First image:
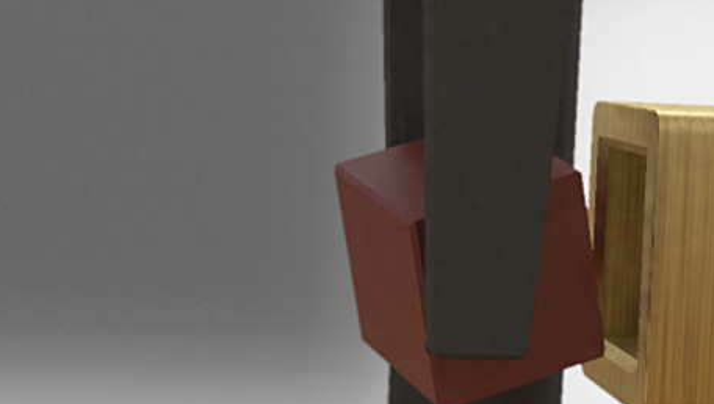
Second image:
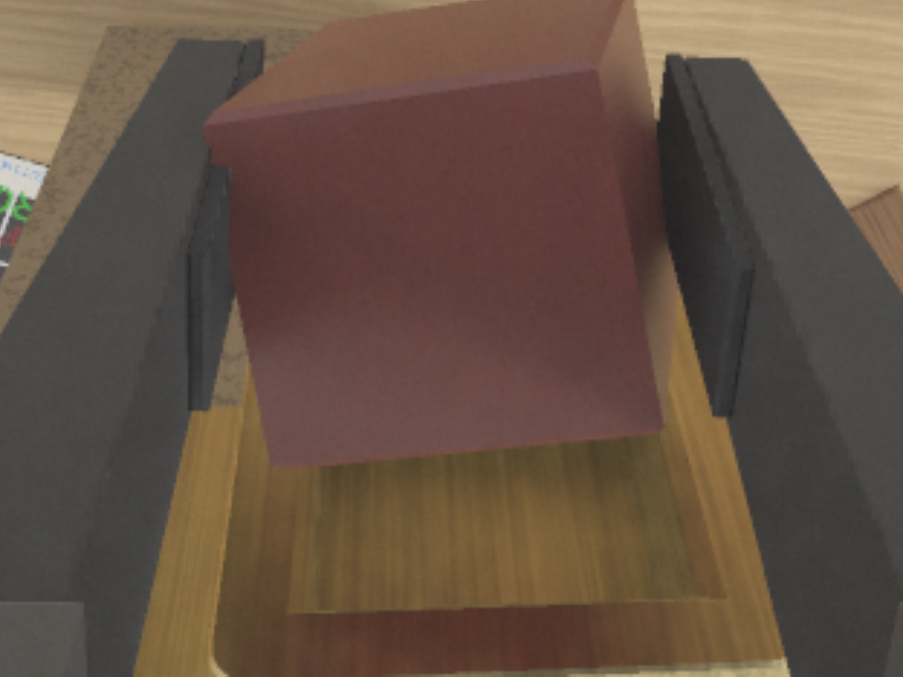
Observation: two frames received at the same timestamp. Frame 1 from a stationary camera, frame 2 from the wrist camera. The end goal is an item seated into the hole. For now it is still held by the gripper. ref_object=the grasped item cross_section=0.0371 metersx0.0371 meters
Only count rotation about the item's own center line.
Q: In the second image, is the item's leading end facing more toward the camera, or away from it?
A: away
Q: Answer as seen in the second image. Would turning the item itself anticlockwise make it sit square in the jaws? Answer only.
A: yes
